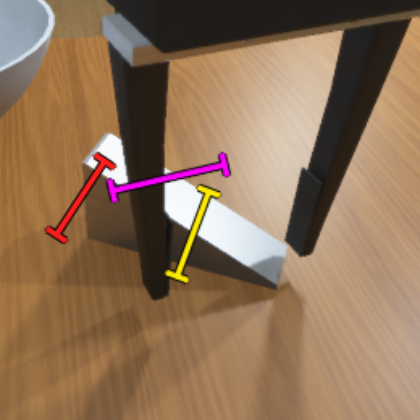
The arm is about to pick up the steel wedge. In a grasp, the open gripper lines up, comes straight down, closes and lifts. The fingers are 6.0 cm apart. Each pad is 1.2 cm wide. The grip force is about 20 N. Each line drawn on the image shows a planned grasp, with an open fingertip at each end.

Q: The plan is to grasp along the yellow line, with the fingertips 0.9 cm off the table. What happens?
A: It's held firmly, and lifts cleanly.
